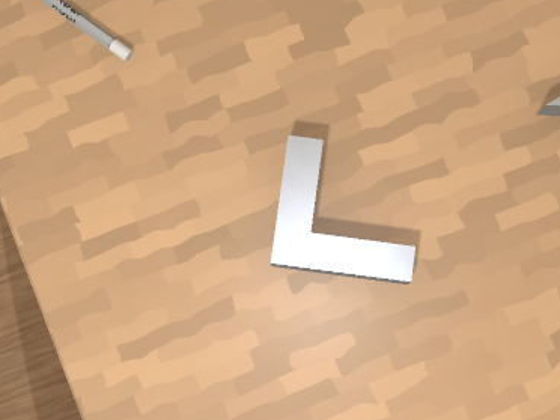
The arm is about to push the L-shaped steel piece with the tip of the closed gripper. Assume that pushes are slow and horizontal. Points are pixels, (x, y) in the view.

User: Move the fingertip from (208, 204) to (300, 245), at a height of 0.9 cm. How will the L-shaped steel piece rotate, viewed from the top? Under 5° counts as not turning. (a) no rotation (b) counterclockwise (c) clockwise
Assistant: b
